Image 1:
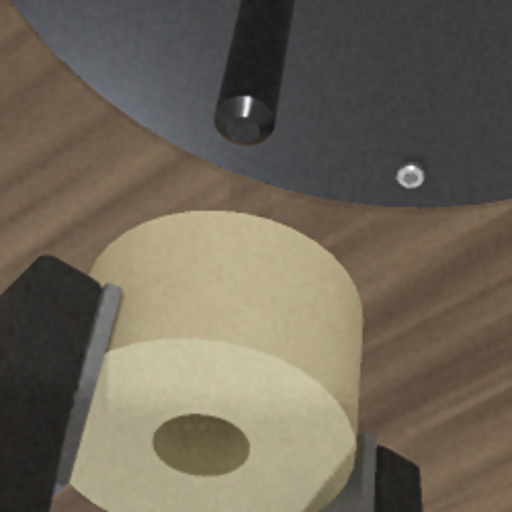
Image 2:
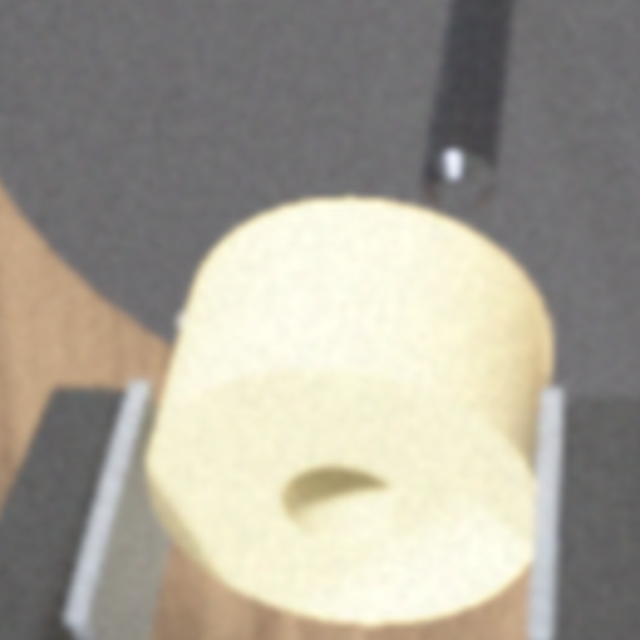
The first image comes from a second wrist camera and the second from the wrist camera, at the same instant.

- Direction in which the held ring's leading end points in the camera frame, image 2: [0.00, -0.62, 0.78]
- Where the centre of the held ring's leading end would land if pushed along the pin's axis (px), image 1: [250, 174]

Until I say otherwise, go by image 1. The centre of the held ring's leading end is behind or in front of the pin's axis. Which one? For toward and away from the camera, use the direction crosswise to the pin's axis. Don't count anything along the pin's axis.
Behind

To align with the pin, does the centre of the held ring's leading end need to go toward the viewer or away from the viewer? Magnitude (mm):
Toward, 6.3 mm
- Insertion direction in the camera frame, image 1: [0.00, -0.62, 0.78]
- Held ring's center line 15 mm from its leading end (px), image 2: [346, 484]
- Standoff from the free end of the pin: 22.7 mm
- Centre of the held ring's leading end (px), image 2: [370, 336]
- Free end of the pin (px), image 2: [456, 194]

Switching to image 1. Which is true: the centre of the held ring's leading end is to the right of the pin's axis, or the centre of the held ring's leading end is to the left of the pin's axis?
Right

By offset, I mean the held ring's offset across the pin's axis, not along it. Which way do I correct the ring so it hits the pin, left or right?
left

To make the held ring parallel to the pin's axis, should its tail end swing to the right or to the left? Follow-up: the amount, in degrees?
0°
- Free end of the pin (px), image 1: [242, 129]
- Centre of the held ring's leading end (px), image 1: [225, 313]
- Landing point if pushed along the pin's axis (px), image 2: [401, 153]
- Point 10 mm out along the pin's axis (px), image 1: [231, 185]
